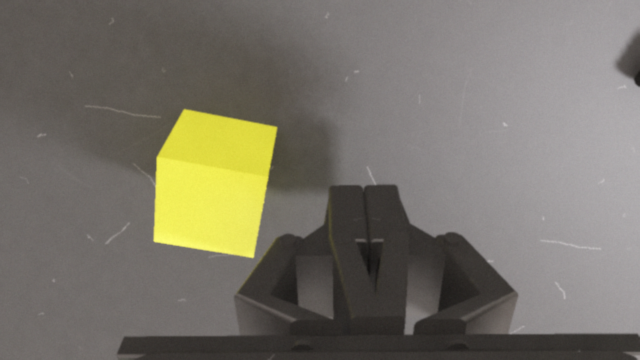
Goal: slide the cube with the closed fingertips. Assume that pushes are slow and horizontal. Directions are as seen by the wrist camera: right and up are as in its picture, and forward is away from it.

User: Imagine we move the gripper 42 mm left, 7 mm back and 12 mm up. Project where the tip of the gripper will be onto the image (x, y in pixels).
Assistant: (232, 182)

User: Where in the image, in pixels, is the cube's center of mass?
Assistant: (217, 181)

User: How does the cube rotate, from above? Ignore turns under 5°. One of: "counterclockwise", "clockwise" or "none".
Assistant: counterclockwise

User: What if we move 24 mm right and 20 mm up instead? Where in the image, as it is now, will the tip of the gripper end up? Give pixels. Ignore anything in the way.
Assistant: (433, 157)

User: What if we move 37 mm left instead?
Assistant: (252, 217)

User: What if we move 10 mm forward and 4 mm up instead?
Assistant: (361, 204)

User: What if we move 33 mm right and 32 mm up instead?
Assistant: (461, 122)
